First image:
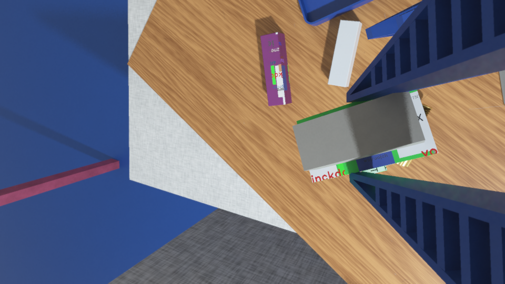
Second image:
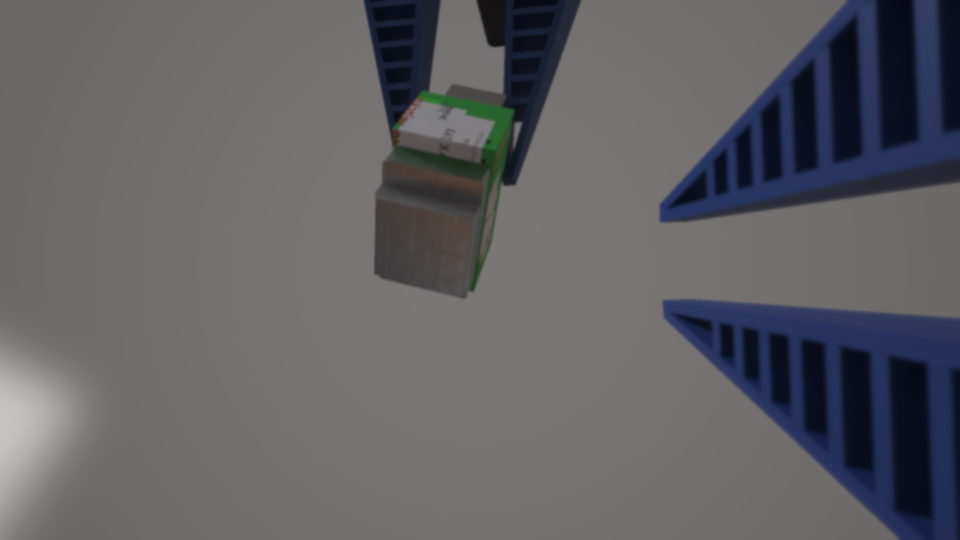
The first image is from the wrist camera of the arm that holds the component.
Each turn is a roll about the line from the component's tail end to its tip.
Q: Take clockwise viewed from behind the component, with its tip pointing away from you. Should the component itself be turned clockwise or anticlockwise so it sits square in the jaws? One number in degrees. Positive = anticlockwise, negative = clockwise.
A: -14
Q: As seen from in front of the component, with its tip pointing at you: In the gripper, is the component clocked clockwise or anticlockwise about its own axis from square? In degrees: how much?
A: 14° clockwise
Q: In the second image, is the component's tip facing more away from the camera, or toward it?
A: Toward
